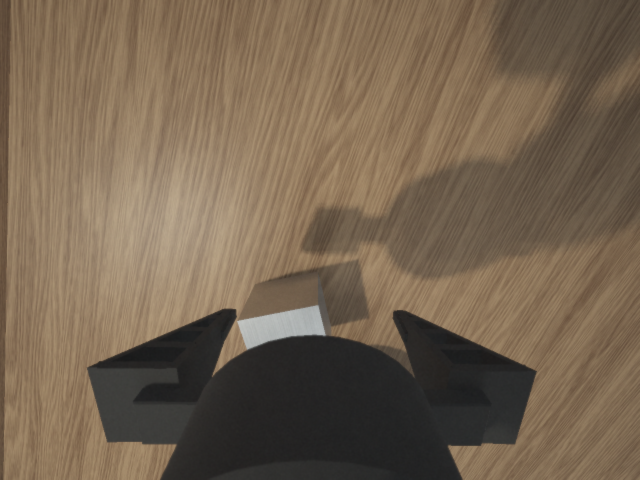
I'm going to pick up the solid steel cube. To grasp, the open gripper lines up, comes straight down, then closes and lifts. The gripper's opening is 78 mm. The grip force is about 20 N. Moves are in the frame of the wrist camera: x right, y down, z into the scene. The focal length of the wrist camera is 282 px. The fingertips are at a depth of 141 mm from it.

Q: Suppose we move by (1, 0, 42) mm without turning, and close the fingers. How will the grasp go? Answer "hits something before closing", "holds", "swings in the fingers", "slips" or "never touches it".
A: hits something before closing

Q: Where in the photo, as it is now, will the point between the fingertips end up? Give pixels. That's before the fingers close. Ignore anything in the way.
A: (317, 296)

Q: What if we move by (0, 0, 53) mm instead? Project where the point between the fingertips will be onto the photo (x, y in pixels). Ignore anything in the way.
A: (316, 293)

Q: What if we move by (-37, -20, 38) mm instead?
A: (257, 266)

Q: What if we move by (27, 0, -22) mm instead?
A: (378, 327)

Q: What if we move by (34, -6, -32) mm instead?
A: (401, 319)

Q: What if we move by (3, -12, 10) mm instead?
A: (321, 286)

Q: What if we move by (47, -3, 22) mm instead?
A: (396, 298)
